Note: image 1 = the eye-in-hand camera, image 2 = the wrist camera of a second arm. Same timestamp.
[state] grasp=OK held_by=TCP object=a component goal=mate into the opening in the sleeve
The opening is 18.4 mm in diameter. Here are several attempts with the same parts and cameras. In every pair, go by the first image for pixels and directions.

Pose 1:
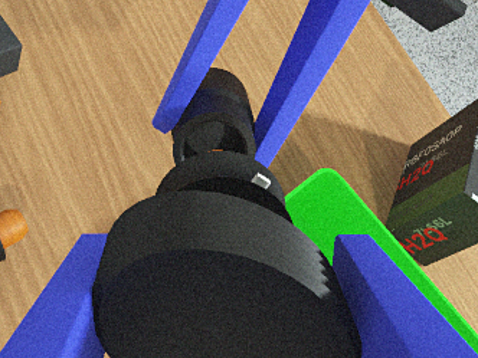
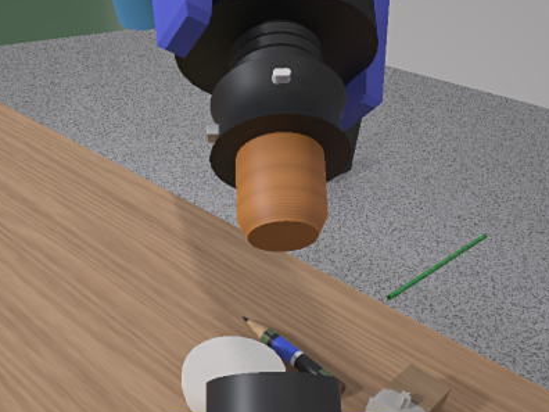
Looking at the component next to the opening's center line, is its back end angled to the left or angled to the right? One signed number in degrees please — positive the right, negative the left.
0

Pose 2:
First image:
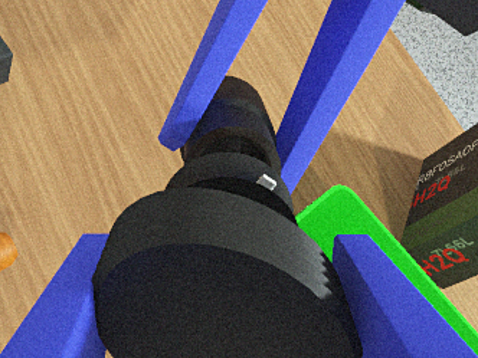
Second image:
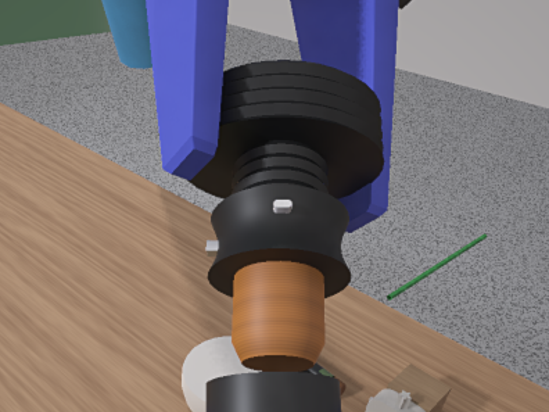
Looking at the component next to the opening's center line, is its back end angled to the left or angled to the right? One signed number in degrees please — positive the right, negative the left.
-3
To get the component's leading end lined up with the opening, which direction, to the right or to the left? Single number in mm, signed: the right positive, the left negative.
+2
